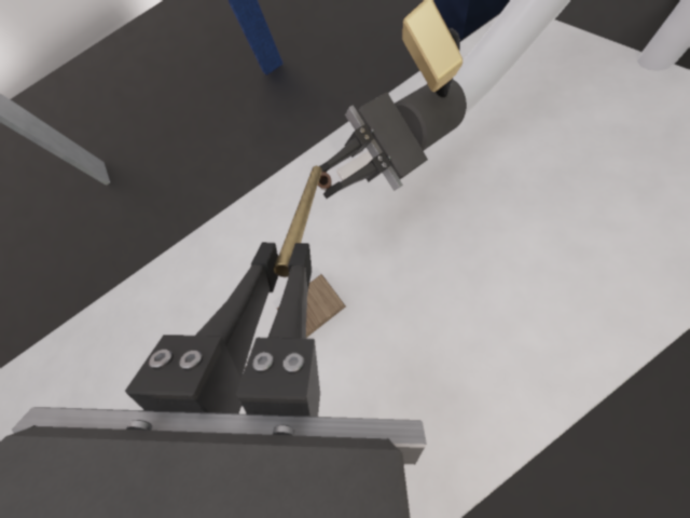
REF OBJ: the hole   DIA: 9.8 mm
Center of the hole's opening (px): [323, 180]

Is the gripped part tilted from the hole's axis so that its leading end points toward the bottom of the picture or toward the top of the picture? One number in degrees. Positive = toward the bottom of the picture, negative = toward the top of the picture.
-28
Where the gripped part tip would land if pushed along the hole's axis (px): [319, 174]
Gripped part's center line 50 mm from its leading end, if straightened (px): [310, 158]

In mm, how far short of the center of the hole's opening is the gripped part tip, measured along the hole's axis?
Can't tell exactly when looking along the axis: roughly 13 to 41 mm. A look from the side would settle it.

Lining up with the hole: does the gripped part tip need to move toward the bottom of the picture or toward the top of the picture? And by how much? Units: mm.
Down, 5.3 mm

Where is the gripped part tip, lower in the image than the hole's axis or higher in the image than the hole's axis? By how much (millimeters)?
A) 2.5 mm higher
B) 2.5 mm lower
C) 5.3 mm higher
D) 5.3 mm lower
C
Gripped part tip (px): [316, 170]
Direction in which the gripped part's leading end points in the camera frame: [0.03, -0.61, 0.79]
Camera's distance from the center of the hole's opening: 27.1 cm

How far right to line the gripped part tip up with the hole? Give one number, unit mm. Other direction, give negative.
4.4

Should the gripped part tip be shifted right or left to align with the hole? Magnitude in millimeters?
Right, 4.4 mm
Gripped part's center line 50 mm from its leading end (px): [308, 193]

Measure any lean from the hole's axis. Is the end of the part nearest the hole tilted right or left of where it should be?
right

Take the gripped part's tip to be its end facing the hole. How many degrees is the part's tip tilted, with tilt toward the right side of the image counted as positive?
3°
